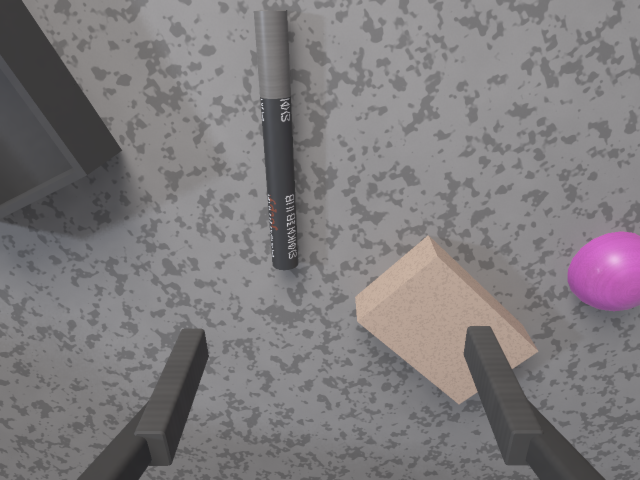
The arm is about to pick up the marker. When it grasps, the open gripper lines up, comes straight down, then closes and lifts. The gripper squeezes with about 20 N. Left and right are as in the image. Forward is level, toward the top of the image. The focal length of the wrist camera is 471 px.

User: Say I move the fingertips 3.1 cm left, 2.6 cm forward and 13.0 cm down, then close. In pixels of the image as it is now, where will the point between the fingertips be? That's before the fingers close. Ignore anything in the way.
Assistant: (276, 152)

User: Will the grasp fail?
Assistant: No.

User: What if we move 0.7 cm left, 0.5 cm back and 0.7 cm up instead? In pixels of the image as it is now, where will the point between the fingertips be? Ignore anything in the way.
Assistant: (313, 368)

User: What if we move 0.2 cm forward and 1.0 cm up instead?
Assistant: (335, 355)

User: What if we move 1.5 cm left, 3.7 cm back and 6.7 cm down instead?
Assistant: (301, 314)

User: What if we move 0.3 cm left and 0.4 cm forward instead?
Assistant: (326, 332)

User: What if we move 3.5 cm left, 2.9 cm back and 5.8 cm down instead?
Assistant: (258, 310)

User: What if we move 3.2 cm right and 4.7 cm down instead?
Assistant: (409, 271)

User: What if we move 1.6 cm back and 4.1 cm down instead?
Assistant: (333, 310)

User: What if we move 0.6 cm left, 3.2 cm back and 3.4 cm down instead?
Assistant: (319, 349)
